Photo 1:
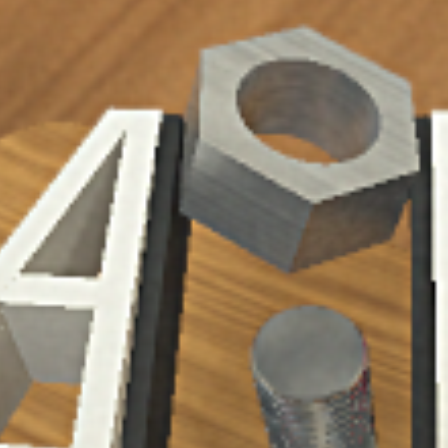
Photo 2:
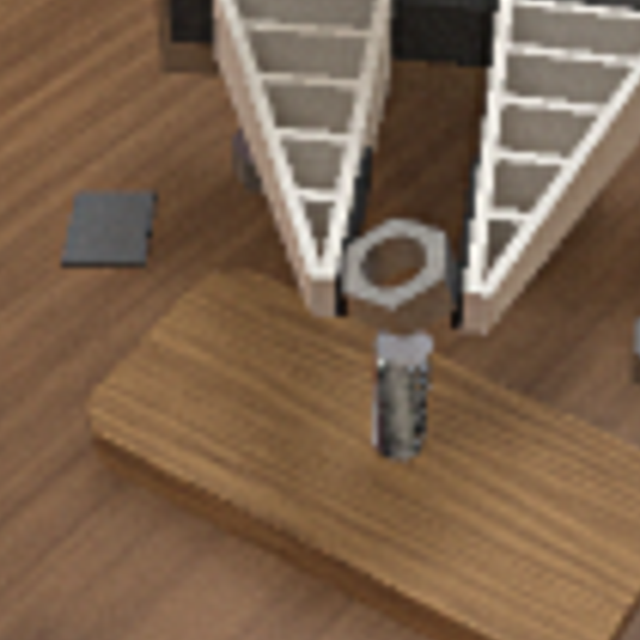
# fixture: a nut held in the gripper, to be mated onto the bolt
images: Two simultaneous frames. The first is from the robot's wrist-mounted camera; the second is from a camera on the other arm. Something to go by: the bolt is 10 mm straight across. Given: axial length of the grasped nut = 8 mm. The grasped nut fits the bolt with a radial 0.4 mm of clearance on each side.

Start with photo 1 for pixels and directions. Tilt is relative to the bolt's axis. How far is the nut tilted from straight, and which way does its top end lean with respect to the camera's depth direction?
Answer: 5 degrees, top end away from the camera
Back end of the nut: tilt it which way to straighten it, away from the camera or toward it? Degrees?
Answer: Toward the camera, 5°
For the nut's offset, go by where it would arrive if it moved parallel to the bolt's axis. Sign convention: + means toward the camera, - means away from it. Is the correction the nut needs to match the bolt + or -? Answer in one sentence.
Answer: The correction is +.
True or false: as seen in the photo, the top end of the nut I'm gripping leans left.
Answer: False
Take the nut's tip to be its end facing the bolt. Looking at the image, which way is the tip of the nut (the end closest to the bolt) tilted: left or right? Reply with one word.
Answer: left
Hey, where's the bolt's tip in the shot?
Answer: (308, 351)
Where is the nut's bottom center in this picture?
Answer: (284, 184)
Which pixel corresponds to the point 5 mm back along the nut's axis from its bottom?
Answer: (298, 141)
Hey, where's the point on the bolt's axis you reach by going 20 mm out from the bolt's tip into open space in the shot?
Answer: (289, 219)
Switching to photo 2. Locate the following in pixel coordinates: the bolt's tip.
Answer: (403, 343)
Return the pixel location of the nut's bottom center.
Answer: (408, 295)
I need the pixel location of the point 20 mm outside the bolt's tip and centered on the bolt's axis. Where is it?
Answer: (407, 259)
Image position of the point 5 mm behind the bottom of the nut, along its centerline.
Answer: (399, 275)
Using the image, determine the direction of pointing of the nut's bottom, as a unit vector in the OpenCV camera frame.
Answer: [0.31, 0.46, 0.83]
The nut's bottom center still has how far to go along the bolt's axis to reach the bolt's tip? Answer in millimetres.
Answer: 17 mm
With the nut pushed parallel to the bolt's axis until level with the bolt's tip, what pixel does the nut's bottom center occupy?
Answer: (404, 367)
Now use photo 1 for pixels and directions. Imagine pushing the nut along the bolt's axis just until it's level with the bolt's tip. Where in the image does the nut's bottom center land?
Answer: (300, 298)
